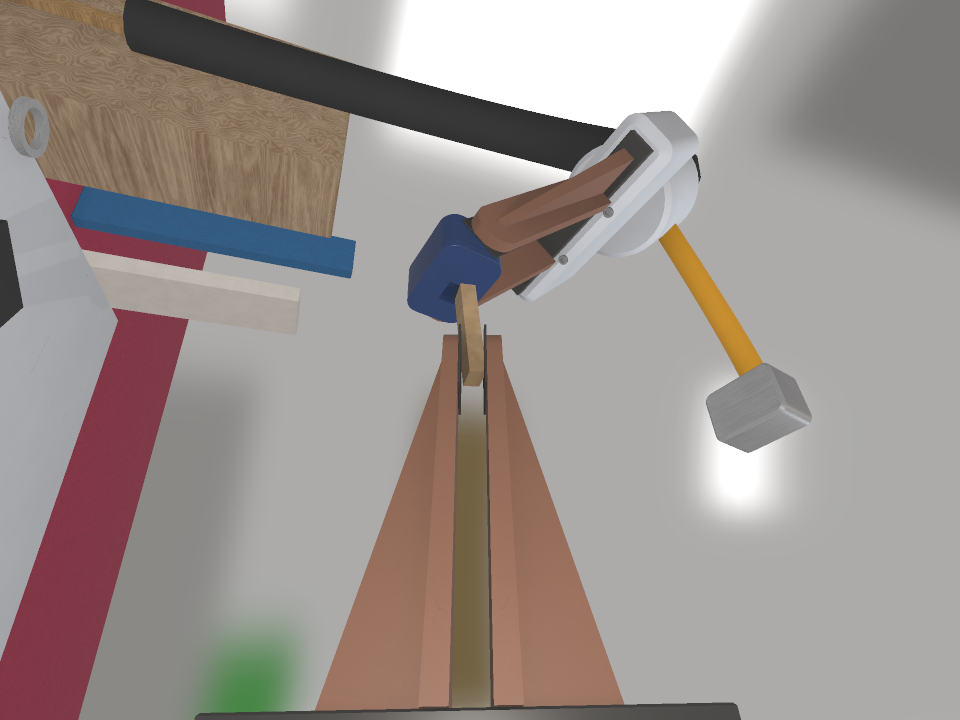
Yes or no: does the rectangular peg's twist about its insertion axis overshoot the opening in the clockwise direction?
No
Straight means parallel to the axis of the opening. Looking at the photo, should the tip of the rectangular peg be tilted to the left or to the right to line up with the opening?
To the right.
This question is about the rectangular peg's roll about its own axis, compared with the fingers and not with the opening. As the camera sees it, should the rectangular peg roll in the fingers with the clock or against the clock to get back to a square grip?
against the clock
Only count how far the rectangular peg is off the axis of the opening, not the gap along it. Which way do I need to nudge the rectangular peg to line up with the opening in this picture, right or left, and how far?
Left, 4.4 mm
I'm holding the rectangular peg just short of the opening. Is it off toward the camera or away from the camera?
It's off toward the camera.
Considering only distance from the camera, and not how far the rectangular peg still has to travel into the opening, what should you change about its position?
Move it farther from the camera
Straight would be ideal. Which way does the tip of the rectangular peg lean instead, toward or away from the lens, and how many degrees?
Toward the lens, 2.8°
